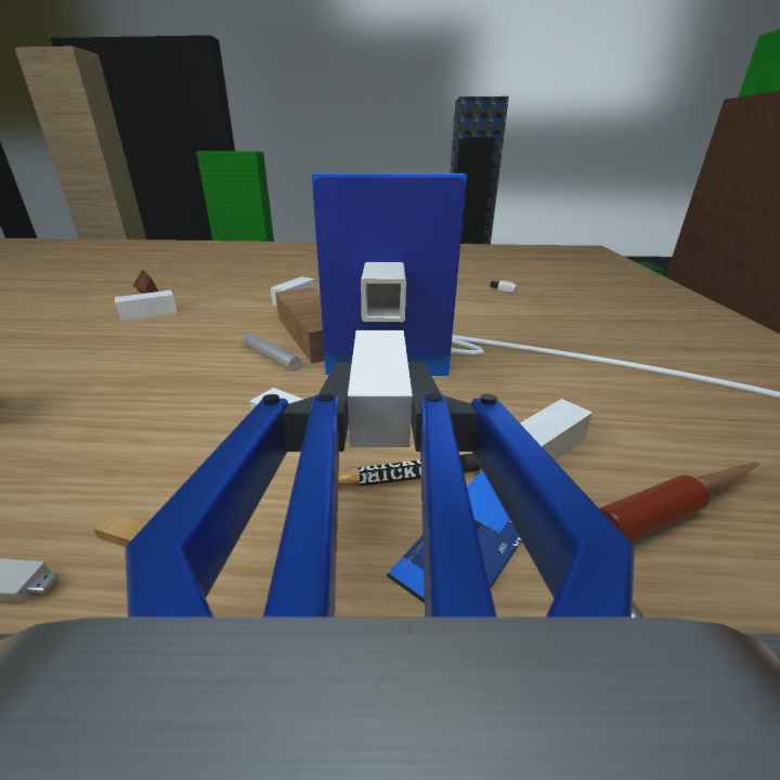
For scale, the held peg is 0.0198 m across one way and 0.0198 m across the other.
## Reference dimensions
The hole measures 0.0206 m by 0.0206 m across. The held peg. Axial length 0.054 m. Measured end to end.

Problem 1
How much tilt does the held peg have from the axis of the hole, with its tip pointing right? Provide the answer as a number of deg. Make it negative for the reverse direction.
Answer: -1.2
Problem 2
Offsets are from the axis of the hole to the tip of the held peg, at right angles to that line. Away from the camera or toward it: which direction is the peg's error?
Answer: Toward the camera.
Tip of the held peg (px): (379, 351)
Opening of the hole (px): (383, 300)
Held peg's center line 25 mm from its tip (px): (379, 379)
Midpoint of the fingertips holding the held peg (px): (379, 376)
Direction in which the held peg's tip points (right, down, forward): [0.00, -0.49, 0.87]
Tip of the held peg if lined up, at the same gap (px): (380, 359)
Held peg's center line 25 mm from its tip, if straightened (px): (378, 379)
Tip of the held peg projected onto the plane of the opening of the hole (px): (382, 295)
